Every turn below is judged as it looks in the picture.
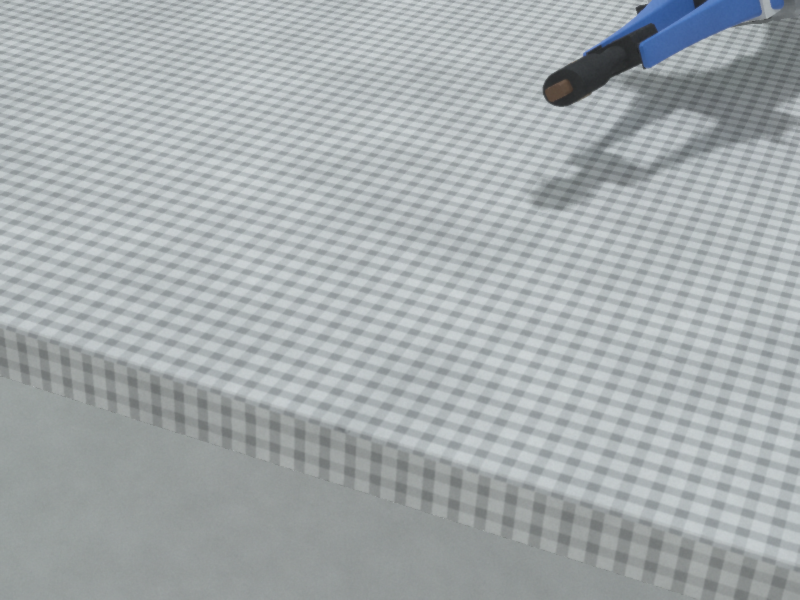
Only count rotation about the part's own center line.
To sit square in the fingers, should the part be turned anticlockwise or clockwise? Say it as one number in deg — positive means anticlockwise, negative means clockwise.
-13.7
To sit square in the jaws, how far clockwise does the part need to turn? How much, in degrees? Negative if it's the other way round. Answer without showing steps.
13.7
